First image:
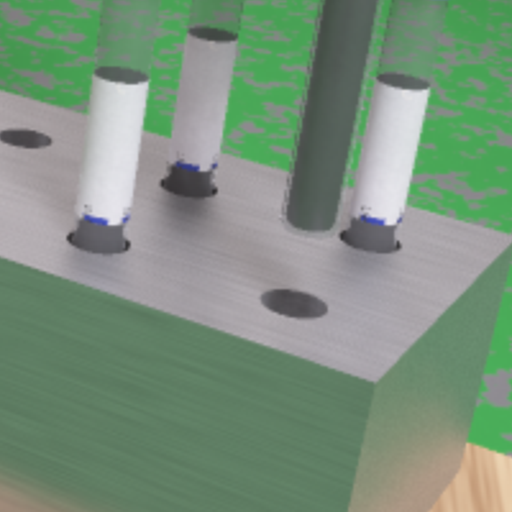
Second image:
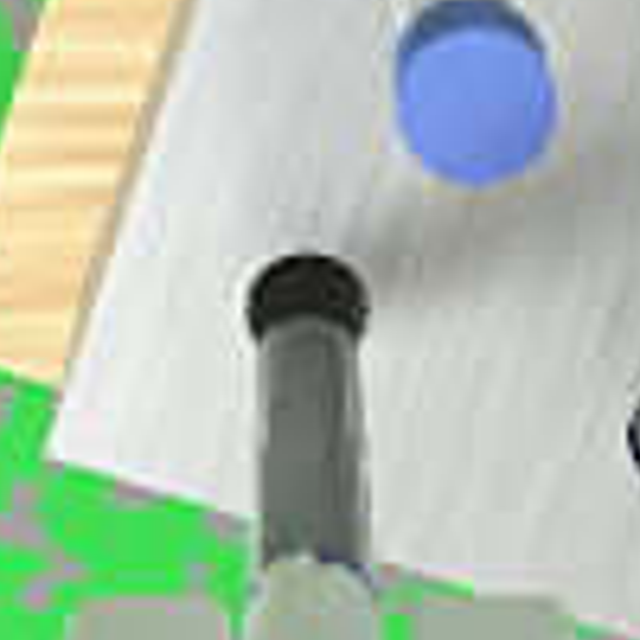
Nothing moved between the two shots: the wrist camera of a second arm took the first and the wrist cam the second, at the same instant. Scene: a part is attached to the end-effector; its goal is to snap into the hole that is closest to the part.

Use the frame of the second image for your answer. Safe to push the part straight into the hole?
Yes. It's lined up and straight, so slide it straight in.
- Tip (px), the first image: (308, 228)
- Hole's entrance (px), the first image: (293, 303)
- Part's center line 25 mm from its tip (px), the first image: (340, 58)
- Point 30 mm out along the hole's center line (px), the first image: (331, 106)
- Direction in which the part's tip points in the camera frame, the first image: [-0.09, 0.91, 0.40]
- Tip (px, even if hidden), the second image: (307, 363)
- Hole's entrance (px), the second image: (307, 311)
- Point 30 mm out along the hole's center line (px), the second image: (307, 455)
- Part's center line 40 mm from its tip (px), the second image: (312, 585)
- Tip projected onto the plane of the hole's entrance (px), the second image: (307, 311)
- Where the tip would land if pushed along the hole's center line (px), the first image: (294, 303)

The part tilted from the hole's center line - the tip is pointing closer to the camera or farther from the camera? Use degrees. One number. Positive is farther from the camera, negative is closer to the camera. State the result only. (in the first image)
0
